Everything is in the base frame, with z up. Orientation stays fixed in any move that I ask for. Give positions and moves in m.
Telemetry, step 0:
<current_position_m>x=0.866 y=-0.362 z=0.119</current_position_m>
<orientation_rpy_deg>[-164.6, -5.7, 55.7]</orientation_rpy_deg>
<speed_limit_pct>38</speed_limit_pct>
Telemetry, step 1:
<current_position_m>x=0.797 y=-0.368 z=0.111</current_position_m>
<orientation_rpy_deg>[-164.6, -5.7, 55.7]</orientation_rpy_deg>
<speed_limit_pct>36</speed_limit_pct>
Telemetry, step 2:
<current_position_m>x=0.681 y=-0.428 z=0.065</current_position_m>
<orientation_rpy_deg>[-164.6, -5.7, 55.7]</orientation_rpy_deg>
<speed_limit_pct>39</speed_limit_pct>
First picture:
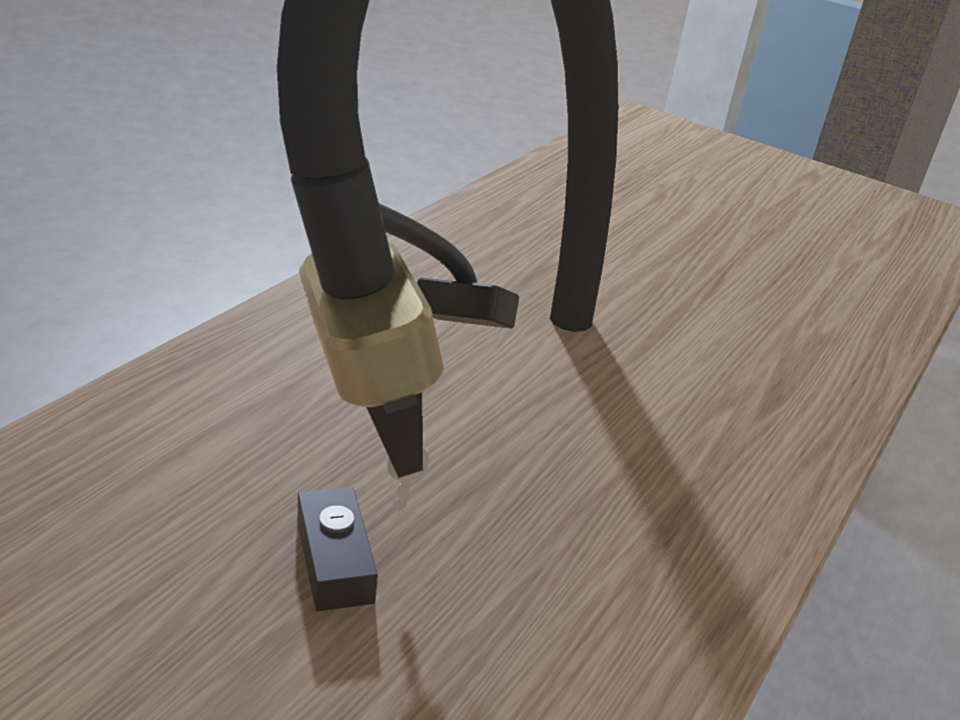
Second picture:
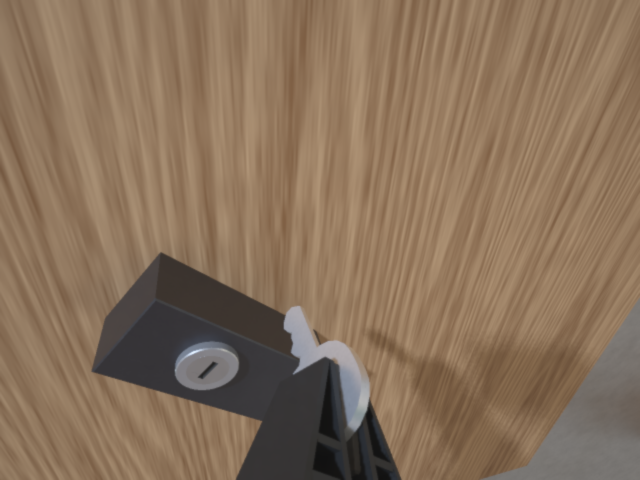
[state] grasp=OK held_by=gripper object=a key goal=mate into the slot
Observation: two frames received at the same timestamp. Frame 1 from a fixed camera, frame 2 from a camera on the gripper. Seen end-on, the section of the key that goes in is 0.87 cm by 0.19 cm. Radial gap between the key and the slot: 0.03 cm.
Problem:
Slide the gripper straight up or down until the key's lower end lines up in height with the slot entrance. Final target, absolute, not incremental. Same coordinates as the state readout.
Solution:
x=0.681 y=-0.428 z=0.061
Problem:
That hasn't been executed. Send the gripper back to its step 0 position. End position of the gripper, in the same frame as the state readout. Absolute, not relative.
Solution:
x=0.866 y=-0.362 z=0.119
